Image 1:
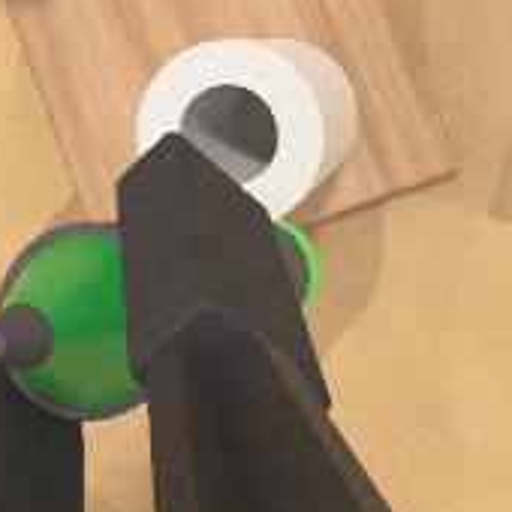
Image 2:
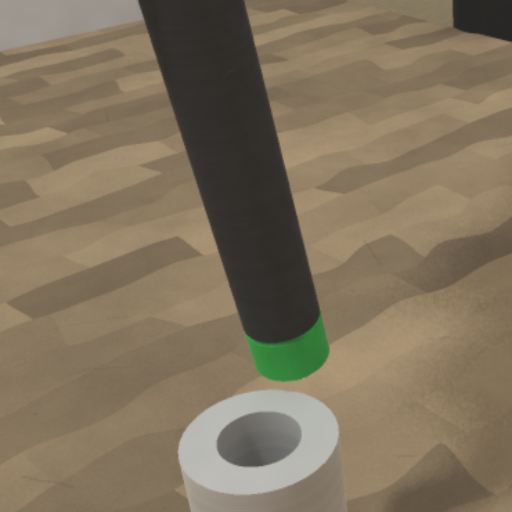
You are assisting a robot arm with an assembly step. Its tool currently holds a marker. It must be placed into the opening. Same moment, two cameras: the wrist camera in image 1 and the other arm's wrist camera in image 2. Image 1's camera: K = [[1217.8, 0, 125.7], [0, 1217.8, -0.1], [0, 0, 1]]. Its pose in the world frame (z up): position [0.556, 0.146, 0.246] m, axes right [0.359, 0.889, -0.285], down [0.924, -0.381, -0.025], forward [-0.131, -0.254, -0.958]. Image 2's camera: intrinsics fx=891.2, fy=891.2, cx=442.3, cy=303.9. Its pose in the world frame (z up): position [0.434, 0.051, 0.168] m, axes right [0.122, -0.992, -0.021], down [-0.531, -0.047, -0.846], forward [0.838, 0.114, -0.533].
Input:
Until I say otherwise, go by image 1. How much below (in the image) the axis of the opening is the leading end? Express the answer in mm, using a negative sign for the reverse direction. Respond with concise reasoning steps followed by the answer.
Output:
Leading end at (268, 270), opening at (228, 135)
Gap along the axis ≈ 3.2 mm
Pushed straight in, it lands at (272, 266)
Its miss has a component of 129.9 px down in the image
Scale that way ≈ 6.46 px/mm
Offset = 129.9 / 6.46 = 20.1 mm
Final answer: 20.1

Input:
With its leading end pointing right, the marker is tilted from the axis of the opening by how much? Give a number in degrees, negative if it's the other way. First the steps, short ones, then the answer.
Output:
Leading end at (268, 270)
50 mm back along its center line: (198, 289)
If it were straight, that would be at (191, 353)
The difference has a component of 6.3 px right
At about 8.67 px/mm, that's 6.3 / 8.67 = 0.7 mm
Its rear end leans asin(0.7 / 50) = 1° that way, so its leading end points left
Final answer: -1

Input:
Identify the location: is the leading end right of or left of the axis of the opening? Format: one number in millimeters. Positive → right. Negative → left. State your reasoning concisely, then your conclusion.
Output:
Leading end at (268, 270), opening at (228, 135)
Gap along the axis ≈ 3.2 mm
Pushed straight in, it lands at (272, 266)
Its miss has a component of 43.5 px right
Scale that way ≈ 6.36 px/mm
Offset = 43.5 / 6.36 = 6.8 mm
Final answer: 6.8

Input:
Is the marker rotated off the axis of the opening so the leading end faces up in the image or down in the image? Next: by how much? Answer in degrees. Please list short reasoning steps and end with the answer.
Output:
Leading end at (268, 270)
50 mm back along its center line: (198, 289)
If it were straight, that would be at (191, 353)
The difference has a component of 63.6 px up in the image
At about 8.93 px/mm, that's 63.6 / 8.93 = 7.1 mm
Its rear end leans asin(7.1 / 50) = 8° that way, so its leading end points down in the image
Final answer: down, 8°
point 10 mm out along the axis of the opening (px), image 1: (214, 140)
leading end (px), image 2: (293, 358)
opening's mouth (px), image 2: (259, 438)
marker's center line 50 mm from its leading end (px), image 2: (232, 143)
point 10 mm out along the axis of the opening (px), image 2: (252, 396)
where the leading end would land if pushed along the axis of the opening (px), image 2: (294, 371)

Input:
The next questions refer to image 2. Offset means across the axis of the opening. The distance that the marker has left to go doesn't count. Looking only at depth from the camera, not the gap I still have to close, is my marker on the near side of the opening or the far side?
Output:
It's on the far side.

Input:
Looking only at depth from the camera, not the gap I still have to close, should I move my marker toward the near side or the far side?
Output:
Toward the near side.
